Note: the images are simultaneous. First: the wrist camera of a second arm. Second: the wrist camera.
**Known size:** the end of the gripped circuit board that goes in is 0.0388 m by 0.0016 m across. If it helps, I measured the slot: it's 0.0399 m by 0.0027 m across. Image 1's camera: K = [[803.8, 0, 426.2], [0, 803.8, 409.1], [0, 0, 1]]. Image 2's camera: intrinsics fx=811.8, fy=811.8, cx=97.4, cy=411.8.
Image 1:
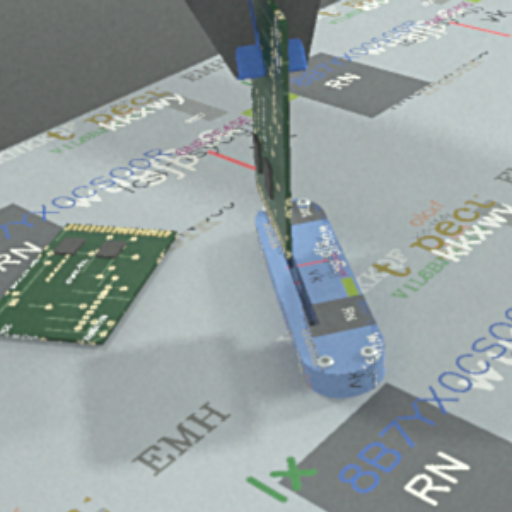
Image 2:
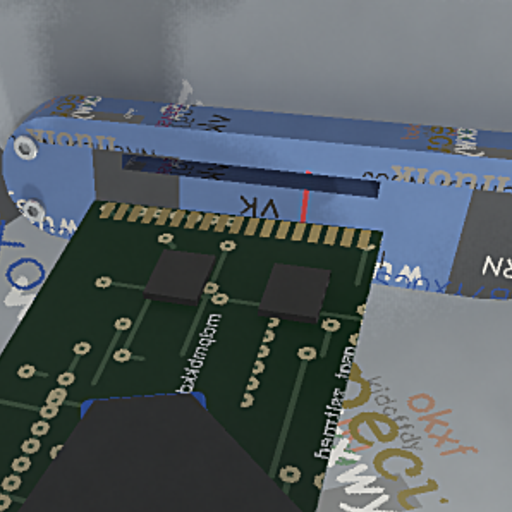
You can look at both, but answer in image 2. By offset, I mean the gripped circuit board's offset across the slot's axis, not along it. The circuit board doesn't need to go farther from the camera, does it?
Yes, it does.

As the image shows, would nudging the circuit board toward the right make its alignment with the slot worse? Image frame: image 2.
Yes

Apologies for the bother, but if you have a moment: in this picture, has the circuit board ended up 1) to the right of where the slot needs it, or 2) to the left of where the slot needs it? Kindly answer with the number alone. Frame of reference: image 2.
1

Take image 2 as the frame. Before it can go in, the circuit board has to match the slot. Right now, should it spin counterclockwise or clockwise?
clockwise

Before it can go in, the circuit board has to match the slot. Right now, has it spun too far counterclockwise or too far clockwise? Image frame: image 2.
counterclockwise

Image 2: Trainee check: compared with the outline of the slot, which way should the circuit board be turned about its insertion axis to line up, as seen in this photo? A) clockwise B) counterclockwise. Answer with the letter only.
A

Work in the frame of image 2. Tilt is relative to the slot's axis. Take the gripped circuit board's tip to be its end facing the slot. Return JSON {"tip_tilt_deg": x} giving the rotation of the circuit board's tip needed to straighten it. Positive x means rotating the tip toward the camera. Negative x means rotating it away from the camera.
{"tip_tilt_deg": -6}

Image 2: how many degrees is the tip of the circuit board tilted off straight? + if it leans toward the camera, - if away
+6°
